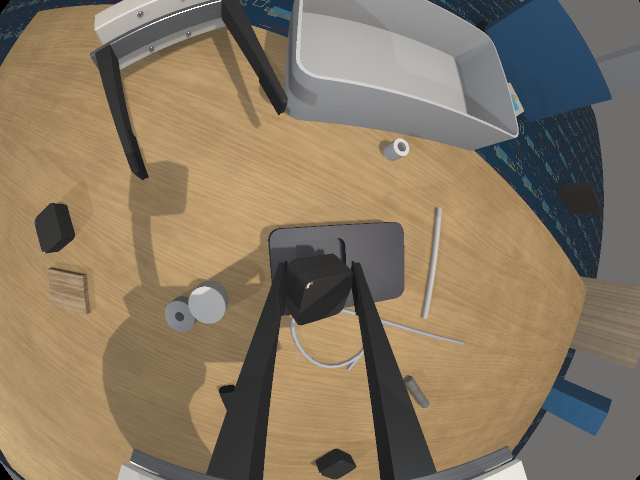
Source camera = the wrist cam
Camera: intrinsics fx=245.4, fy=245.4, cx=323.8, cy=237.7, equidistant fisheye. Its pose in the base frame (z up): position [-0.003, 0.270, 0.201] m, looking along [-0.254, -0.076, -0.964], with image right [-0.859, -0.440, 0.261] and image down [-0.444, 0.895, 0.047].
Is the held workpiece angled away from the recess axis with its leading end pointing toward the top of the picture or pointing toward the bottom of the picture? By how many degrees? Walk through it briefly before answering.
Leading end at [308, 278]
20 mm back along its center line: [325, 299]
If it were straight, that would be at [316, 286]
The difference has a component of 15.3 px toward the bottom of the picture
At about 1.67 px/mm, that's 15.3 / 1.67 = 9.2 mm
Its tail end leans asin(9.2 / 20) = 27° that way, so its leading end points toward the top of the picture
Answer: 27° up
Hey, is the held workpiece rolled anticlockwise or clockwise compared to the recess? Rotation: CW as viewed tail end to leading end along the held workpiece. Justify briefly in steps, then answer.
Across its leading end, its midline runs from [284, 283] to [330, 274]
Matched to the recess, that would run from [283, 285] to [331, 272]
So it's rolled about 5° clockwise
Answer: Clockwise
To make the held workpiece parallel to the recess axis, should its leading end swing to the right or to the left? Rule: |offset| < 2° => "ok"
Right
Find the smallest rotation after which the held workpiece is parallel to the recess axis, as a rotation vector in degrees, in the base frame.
[15, 31, 0]
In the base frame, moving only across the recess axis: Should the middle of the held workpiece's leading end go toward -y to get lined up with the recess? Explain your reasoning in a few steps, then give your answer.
Move to the right ≈ 13.8 mm, along [-0.89, -0.46, 0.00]
Move toward the bottom of the picture ≈ -5.5 mm, along [-0.46, 0.89, 0.00]
y: 13.8 × -0.46 + -5.5 × 0.89 = -11.2 mm
Answer: Yes
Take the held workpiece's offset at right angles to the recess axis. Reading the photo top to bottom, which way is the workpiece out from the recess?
Toward the bottom
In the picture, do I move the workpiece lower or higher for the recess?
Move it higher in the picture.
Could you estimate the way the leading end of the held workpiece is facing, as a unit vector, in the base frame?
[0.51, -0.25, -0.82]
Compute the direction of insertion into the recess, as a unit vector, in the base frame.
[0.00, 0.00, -1.00]
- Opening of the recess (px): [321, 264]
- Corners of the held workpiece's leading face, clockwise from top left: [288, 259], [337, 252], [324, 293], [280, 304]
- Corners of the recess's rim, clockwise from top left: [294, 240], [344, 237], [347, 286], [298, 292]
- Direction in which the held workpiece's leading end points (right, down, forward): [-0.54, -0.49, 0.69]
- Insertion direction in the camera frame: [-0.26, -0.05, 0.96]
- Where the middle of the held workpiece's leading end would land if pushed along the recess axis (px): [303, 272]
